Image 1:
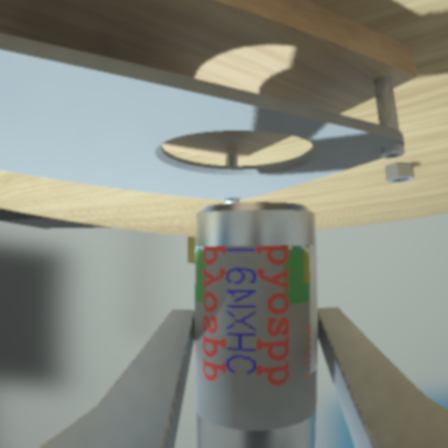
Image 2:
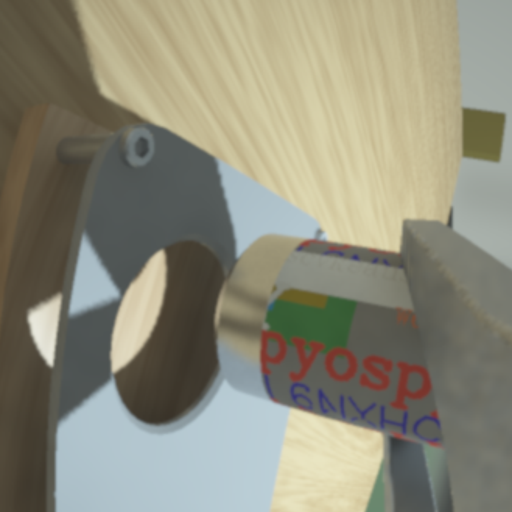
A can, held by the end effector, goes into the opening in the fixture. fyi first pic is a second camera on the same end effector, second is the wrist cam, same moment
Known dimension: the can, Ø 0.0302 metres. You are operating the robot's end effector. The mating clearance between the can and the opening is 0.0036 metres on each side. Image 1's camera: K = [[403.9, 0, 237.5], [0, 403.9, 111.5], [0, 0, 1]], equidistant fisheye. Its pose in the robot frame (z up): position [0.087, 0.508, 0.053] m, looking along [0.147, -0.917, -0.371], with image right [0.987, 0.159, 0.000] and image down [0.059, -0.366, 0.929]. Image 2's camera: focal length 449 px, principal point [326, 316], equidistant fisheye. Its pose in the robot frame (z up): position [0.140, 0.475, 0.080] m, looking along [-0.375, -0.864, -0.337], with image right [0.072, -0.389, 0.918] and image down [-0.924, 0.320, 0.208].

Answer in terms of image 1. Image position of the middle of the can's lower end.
[255, 208]

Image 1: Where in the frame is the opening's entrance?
[237, 157]

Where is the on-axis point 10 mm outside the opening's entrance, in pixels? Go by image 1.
[236, 197]

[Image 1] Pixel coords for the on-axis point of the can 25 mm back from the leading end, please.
[256, 306]

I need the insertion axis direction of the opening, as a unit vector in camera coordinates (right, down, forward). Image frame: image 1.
[0.00, -0.93, 0.37]

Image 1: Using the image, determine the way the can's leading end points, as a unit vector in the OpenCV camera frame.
[0.00, -0.94, 0.35]

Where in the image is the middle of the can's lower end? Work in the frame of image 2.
[254, 312]

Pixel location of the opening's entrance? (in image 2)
[186, 336]

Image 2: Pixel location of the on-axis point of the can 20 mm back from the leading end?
[354, 334]

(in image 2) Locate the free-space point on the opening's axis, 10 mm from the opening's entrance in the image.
[228, 349]

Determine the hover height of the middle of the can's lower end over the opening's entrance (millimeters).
11.9

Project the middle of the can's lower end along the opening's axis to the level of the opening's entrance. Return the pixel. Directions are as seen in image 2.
[204, 300]

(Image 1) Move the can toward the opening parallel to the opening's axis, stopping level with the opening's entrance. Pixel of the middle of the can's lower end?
[255, 164]

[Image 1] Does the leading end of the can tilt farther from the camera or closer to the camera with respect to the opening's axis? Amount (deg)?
1° closer

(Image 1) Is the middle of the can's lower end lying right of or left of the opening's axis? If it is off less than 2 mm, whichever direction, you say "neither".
Right

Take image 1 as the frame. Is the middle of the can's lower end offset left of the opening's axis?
No

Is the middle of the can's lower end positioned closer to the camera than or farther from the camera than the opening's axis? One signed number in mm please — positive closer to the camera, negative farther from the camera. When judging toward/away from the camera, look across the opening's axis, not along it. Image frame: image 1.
-7.1

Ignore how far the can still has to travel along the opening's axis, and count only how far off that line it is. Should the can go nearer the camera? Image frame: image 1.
Yes

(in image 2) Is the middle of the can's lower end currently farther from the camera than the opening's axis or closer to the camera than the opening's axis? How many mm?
2.7 mm farther

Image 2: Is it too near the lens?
No
